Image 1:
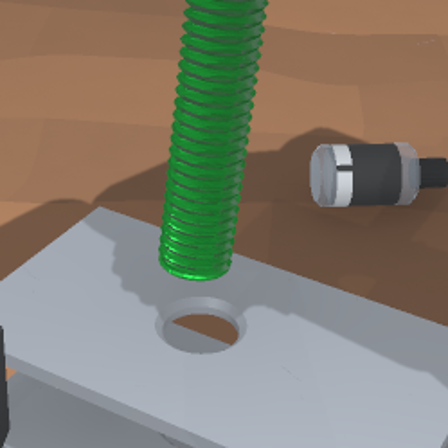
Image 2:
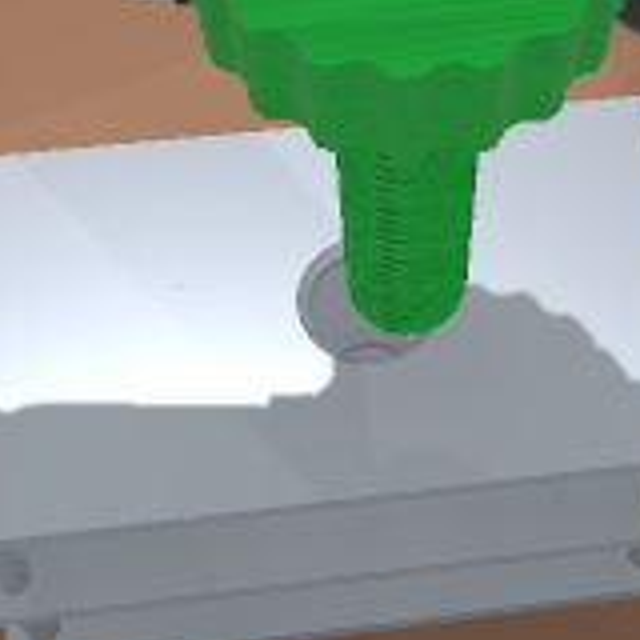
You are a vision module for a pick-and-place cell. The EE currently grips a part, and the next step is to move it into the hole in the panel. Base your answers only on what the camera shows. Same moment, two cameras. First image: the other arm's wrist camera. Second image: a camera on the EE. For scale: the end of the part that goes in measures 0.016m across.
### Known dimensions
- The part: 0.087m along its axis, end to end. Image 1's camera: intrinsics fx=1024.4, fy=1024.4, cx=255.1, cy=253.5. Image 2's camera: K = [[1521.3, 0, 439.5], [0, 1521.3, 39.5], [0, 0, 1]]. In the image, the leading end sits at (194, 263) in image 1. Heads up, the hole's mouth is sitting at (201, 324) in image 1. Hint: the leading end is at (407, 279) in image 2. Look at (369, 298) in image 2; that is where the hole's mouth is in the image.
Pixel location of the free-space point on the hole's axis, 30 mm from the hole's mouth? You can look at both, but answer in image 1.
(204, 206)
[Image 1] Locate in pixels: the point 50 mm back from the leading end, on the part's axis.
(222, 37)
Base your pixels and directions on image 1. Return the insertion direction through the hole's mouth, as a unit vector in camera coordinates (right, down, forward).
[-0.05, 0.82, 0.56]
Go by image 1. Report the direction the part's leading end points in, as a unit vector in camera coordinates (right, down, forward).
[-0.14, 0.87, 0.47]
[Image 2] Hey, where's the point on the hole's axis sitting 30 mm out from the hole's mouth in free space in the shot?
(367, 178)
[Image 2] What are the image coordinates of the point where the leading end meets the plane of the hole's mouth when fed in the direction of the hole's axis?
(405, 322)
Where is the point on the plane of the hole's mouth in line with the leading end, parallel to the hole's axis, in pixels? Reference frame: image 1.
(193, 307)
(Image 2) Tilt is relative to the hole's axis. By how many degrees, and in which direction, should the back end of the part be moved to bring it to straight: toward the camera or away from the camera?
7°, away from the camera
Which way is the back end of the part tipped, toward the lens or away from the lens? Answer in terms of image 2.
Toward the lens
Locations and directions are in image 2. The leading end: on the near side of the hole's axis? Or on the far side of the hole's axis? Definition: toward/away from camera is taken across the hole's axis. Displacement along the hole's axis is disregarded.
Near side
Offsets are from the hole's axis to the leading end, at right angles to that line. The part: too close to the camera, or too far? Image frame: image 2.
Too close
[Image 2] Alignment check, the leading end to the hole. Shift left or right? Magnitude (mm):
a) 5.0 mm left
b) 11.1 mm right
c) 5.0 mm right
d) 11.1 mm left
a
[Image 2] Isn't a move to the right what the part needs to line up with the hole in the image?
No
